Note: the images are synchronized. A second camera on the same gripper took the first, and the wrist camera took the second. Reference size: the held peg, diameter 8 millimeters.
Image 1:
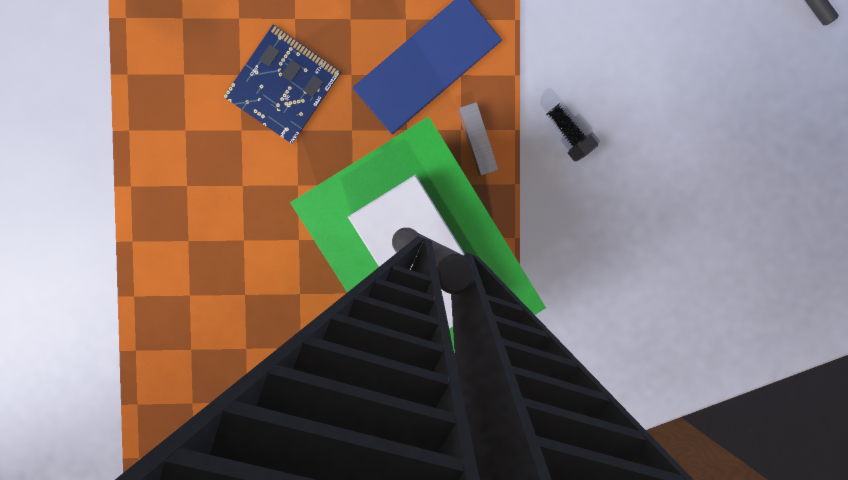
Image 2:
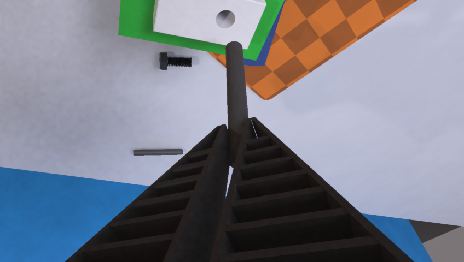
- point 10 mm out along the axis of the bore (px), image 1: (406, 243)
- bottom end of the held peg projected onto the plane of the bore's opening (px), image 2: (226, 21)
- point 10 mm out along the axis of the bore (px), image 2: (228, 30)
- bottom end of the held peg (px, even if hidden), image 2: (234, 47)
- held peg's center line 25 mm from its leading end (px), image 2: (236, 84)
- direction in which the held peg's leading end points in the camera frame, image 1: [-0.17, -0.09, 0.98]
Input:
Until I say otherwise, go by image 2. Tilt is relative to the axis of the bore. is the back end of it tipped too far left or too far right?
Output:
left
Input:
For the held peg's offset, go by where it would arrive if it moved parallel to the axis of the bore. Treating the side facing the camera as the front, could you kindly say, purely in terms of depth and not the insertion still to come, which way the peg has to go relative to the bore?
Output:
Toward the front
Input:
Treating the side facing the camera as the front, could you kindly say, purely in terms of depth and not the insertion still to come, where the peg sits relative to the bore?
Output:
Behind it
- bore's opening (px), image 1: (406, 241)
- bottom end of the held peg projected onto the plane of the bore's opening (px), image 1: (407, 239)
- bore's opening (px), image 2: (225, 19)
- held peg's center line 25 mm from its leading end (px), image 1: (421, 251)
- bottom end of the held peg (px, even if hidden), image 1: (407, 242)
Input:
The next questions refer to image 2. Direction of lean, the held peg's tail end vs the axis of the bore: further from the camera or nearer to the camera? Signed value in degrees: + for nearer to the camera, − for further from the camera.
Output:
0
